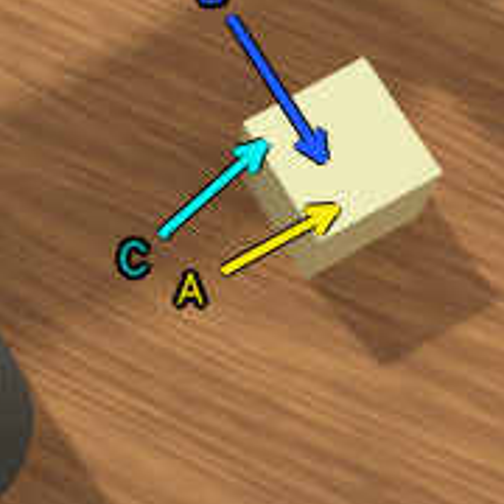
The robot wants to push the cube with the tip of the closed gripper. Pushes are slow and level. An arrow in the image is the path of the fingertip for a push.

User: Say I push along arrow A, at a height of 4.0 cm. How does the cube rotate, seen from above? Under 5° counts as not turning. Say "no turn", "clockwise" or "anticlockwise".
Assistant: anticlockwise

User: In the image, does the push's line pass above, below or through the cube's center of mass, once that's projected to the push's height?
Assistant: Below it

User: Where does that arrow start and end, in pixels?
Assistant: From (225, 270) to (333, 209)
